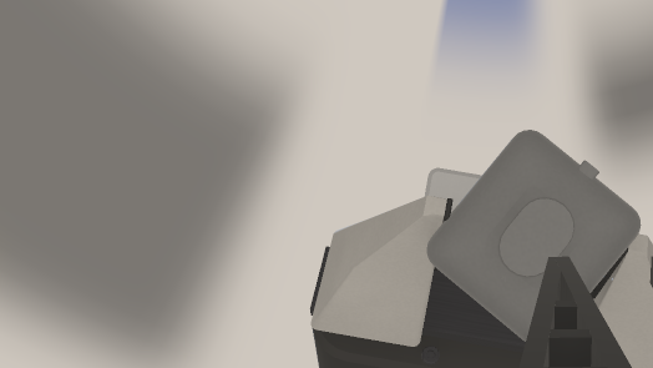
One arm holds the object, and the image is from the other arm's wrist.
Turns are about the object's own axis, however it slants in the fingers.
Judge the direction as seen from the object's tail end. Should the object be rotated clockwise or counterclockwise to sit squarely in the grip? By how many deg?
29° clockwise
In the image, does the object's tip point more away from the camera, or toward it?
toward
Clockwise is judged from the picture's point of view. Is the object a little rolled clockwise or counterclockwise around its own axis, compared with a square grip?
clockwise
